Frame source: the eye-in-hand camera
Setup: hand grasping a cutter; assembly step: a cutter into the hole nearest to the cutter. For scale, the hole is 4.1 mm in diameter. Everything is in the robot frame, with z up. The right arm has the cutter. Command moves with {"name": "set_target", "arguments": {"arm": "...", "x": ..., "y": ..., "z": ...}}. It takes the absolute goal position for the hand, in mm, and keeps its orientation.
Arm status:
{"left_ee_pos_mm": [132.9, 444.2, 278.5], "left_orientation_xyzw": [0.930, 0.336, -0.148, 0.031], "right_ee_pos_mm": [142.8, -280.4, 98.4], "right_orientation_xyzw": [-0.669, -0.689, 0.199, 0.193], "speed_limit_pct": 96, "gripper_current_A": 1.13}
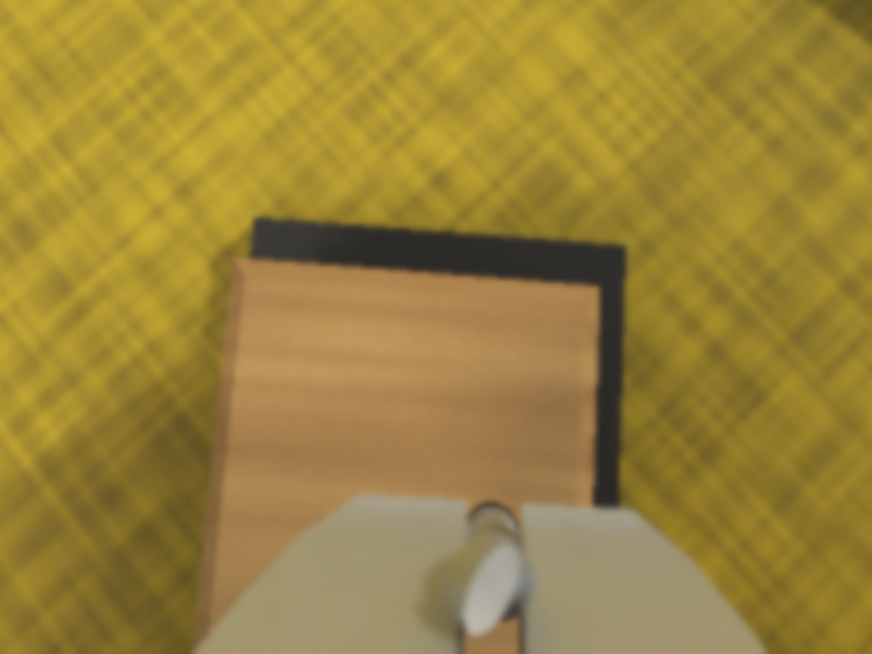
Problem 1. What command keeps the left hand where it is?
{"name": "set_target", "arguments": {"arm": "left", "x": 132.9, "y": 444.2, "z": 278.5}}
